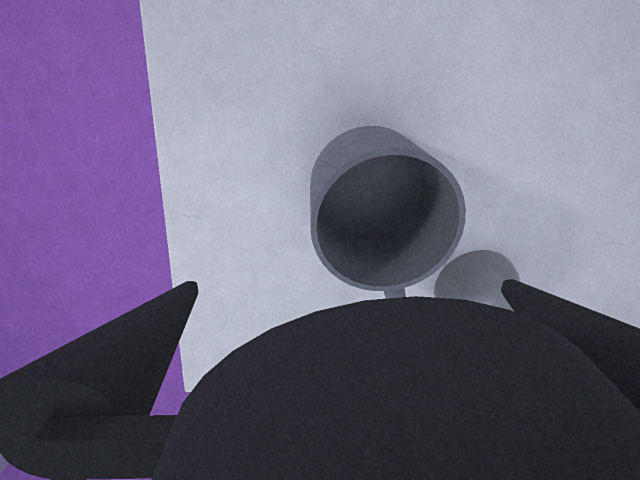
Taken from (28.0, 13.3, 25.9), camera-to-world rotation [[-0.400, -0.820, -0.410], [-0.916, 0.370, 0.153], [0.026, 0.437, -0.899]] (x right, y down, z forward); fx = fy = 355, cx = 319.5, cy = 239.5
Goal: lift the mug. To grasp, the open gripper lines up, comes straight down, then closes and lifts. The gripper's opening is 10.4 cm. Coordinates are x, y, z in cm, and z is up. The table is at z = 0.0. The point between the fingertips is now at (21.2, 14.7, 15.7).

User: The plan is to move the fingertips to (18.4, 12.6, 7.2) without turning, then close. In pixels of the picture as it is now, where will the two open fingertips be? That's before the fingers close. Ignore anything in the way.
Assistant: (297, 230) and (475, 230)

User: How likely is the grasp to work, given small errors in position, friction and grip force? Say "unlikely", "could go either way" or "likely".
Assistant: likely

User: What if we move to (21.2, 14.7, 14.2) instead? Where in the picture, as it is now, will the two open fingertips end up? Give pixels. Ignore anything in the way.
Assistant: (209, 265) and (483, 264)

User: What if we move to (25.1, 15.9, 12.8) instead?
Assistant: (135, 177) and (414, 178)
